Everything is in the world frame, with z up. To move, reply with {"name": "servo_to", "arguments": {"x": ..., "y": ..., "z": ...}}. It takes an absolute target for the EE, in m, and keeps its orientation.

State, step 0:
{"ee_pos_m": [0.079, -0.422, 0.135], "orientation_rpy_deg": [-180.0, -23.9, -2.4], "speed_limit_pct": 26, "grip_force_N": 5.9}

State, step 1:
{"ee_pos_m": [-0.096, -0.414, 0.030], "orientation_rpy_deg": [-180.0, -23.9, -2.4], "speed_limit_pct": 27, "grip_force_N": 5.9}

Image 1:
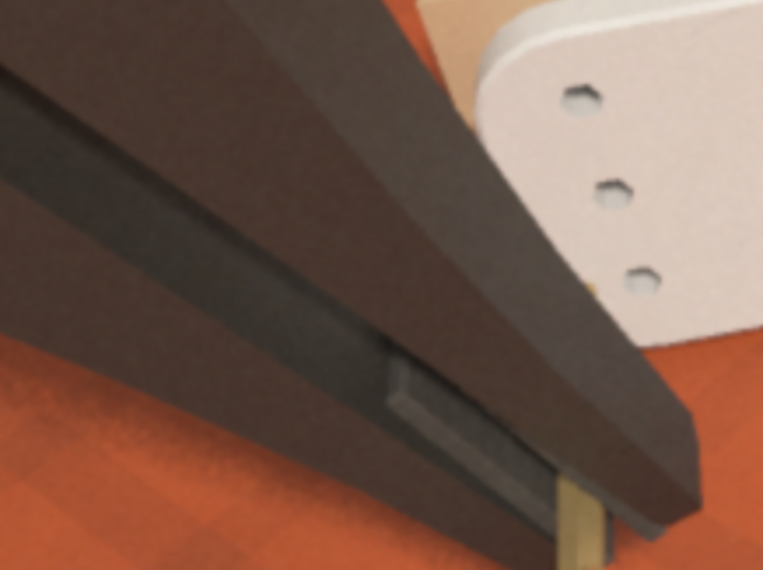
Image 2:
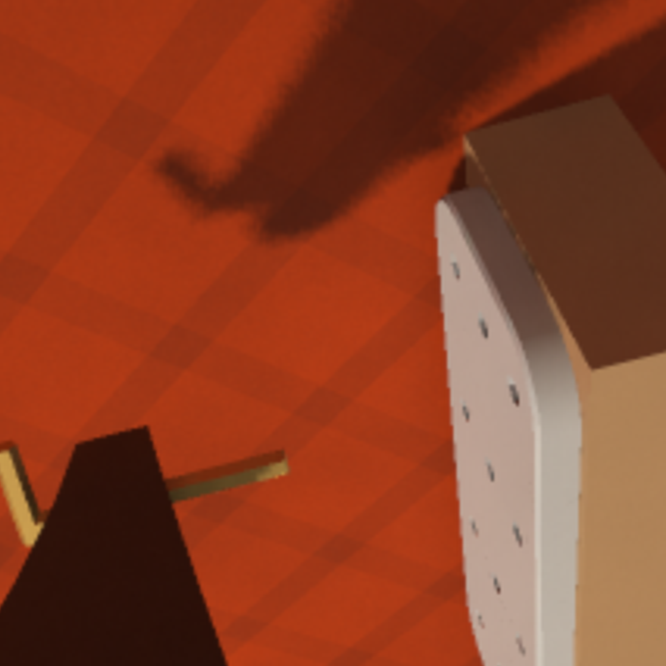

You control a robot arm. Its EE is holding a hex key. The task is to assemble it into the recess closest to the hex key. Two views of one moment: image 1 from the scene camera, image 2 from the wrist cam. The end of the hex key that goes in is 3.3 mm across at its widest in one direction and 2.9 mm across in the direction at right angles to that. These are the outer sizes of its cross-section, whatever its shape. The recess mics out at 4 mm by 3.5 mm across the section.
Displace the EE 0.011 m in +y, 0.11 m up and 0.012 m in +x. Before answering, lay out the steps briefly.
Now at [-0.096, -0.414, 0.030]
Move by [0.012, 0.011, 0.110]
x: -0.096 + 0.012 = -0.084
y: -0.414 + 0.011 = -0.403
z: 0.030 + 0.110 = 0.140
So: {"name": "servo_to", "arguments": {"x": -0.084, "y": -0.403, "z": 0.140}}
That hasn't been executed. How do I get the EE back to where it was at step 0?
{"name": "servo_to", "arguments": {"x": 0.079, "y": -0.422, "z": 0.135}}
